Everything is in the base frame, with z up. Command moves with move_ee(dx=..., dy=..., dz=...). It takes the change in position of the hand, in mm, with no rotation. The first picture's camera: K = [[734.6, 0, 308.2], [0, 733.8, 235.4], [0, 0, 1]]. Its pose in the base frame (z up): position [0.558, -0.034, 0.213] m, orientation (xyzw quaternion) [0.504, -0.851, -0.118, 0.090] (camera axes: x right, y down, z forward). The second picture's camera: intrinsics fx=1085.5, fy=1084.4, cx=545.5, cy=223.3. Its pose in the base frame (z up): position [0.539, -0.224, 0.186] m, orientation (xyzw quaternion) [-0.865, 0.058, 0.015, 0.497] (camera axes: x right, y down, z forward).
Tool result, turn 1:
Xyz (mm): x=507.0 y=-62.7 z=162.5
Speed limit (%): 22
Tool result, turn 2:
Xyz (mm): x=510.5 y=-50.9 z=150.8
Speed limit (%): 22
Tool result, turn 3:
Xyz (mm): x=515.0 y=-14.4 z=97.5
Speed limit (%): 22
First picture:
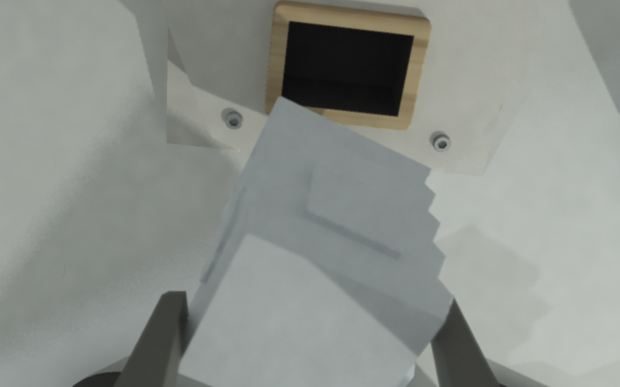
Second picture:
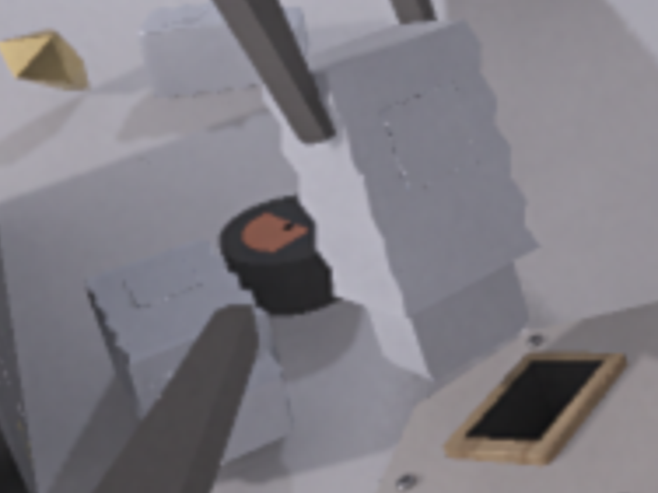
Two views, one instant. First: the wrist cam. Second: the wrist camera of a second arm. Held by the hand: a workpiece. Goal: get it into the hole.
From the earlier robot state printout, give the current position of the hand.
x=515.0 y=-14.4 z=97.5
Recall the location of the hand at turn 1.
x=507.0 y=-62.7 z=162.5
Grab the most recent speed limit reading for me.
22%
